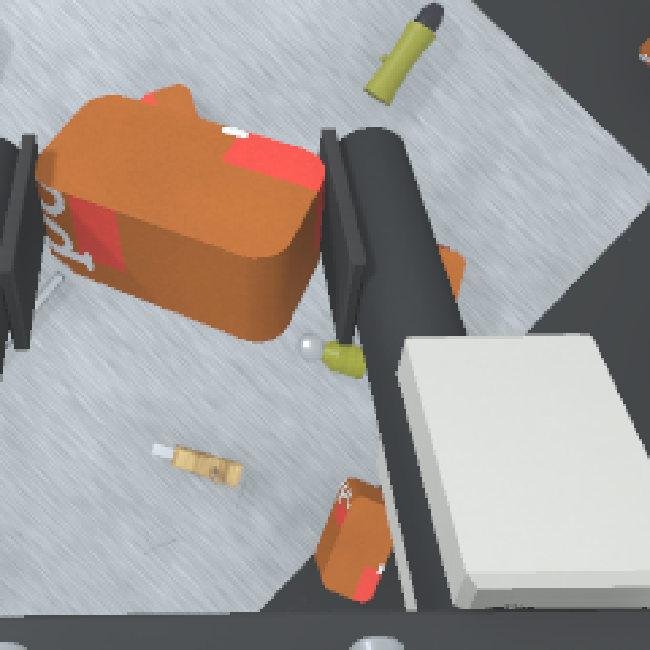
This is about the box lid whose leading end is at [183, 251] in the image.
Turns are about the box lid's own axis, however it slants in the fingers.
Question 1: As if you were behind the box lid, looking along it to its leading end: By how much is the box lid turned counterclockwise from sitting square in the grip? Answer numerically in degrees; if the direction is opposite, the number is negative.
-28
